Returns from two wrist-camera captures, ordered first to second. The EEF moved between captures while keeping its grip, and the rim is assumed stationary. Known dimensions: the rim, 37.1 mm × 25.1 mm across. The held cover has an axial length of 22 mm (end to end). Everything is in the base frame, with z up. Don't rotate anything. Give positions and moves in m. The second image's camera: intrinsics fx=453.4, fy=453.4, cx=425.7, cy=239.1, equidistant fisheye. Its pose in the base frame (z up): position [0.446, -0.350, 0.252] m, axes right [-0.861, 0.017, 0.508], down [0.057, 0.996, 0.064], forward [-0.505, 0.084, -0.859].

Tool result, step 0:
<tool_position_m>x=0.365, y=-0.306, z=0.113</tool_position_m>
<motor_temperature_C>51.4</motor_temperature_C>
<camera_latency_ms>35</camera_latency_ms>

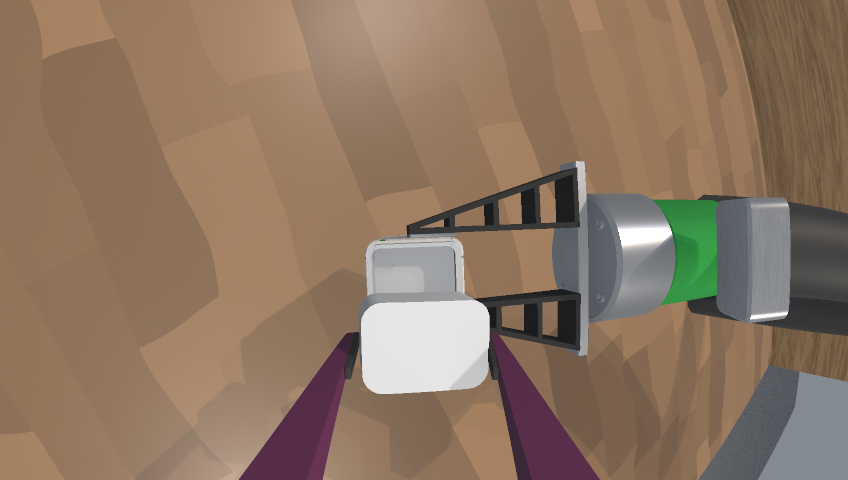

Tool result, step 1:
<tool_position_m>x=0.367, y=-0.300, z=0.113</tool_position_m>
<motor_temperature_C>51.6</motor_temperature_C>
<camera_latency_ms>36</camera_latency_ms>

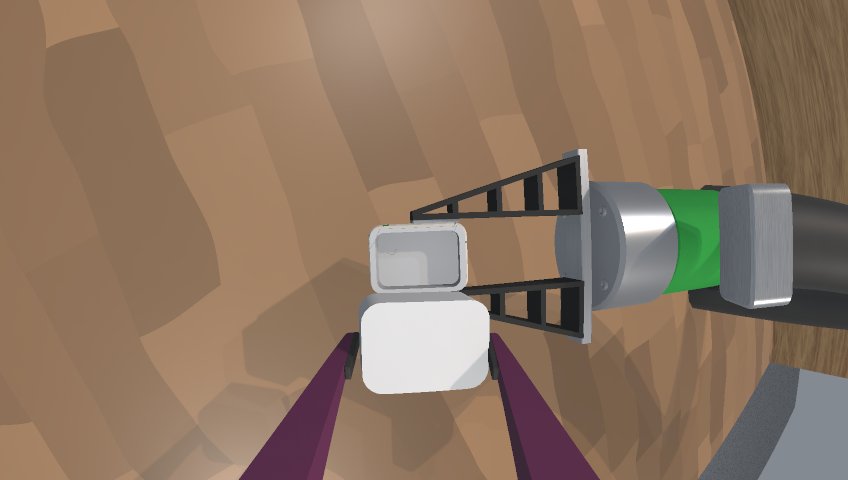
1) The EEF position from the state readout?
x=0.367, y=-0.300, z=0.113
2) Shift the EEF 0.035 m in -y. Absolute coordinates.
x=0.367, y=-0.335, z=0.113
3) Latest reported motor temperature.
51.6 C
